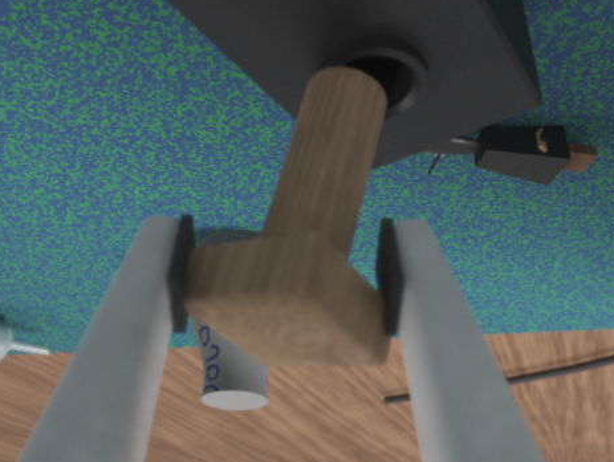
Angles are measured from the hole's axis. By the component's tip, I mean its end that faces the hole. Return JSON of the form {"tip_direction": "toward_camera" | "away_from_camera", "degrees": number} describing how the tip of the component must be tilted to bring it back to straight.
{"tip_direction": "toward_camera", "degrees": 1.8}

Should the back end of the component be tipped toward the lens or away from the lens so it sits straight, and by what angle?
Away from the lens, 1.8°

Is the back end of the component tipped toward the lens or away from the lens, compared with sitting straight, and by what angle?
Toward the lens, 1.8°

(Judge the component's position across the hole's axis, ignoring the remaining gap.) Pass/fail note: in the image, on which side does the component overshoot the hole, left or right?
Left

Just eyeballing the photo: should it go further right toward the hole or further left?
It should go further right.

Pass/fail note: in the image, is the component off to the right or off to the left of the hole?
Off to the left

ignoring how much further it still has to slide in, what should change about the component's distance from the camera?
make it farther

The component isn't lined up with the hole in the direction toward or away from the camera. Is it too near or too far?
Too near

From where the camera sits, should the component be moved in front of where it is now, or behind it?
behind

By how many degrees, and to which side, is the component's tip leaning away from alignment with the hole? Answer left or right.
13.6 degrees, right
